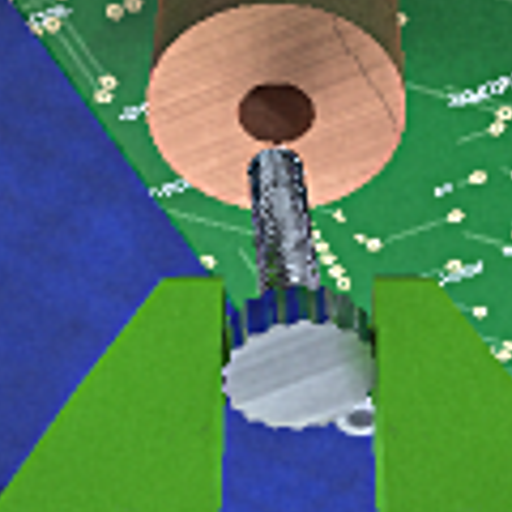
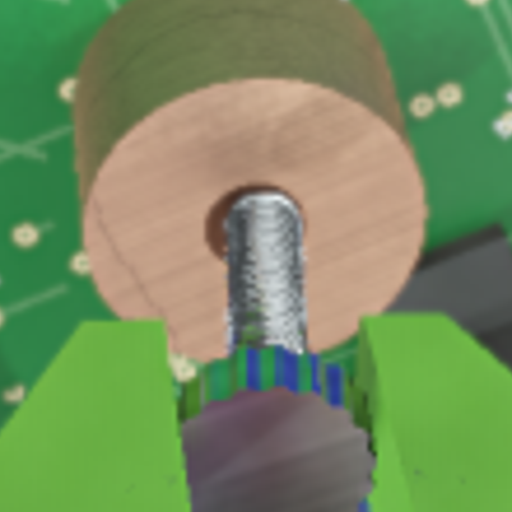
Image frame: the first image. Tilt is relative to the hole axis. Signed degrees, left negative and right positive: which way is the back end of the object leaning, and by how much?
+5°
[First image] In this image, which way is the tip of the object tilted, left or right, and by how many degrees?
Left, 5 degrees
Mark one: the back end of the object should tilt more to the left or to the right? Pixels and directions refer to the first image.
left
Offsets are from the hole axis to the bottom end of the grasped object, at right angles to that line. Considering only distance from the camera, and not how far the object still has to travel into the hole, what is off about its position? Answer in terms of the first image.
It is too far from the camera
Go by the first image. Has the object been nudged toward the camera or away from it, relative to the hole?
Away from it
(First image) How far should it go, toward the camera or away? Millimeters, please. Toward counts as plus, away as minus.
+2 mm
